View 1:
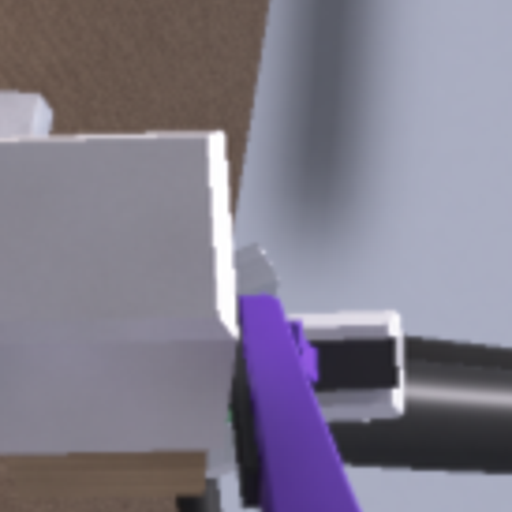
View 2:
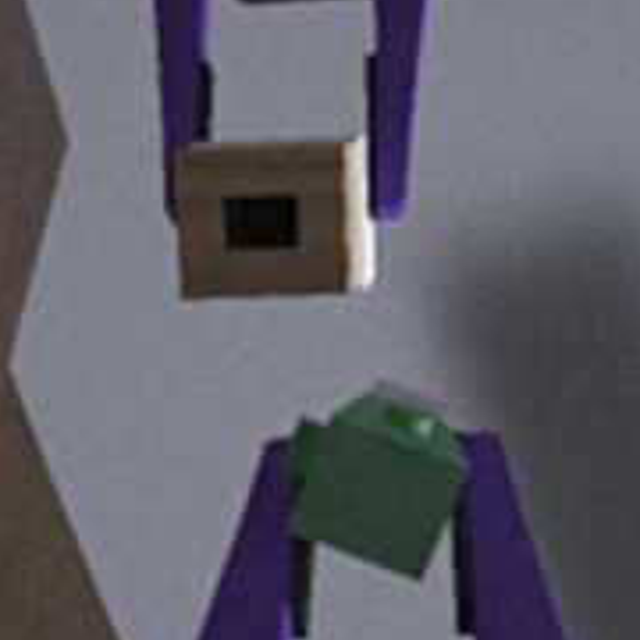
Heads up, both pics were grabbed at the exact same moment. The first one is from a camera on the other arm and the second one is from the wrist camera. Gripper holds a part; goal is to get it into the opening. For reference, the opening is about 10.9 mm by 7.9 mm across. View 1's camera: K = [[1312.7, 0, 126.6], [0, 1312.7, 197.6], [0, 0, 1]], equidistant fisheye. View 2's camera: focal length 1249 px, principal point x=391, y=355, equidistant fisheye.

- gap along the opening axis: 7.0 mm

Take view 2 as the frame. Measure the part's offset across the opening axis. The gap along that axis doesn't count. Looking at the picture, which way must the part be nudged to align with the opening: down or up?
Up

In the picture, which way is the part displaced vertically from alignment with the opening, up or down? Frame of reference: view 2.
Down
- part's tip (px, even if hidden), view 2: x=402, y=413
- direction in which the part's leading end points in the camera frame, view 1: [0.02, -0.53, -0.85]

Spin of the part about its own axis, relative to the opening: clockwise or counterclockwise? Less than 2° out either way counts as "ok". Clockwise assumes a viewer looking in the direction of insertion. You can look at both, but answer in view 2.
clockwise

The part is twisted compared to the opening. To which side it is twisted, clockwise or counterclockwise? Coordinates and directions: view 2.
Clockwise
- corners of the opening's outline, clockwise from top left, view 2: x=222, y=196, x=297, y=193, x=299, y=248, x=224, y=251
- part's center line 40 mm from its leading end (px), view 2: x=380, y=487
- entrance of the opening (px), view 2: x=260, y=222
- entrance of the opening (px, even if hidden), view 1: x=110, y=422
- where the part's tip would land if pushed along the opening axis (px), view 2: x=403, y=403

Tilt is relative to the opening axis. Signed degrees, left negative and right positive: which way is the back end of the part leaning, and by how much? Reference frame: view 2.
-3°
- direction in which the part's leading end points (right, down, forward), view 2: [0.07, -0.16, 0.99]

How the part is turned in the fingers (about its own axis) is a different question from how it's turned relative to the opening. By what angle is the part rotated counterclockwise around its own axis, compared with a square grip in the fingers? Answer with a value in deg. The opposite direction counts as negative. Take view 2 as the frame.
-23

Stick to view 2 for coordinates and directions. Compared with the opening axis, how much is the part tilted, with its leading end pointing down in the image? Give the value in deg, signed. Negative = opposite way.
0
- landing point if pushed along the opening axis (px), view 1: x=241, y=248
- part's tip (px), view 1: x=239, y=271
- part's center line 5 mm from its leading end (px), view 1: x=235, y=286
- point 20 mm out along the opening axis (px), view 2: x=240, y=229
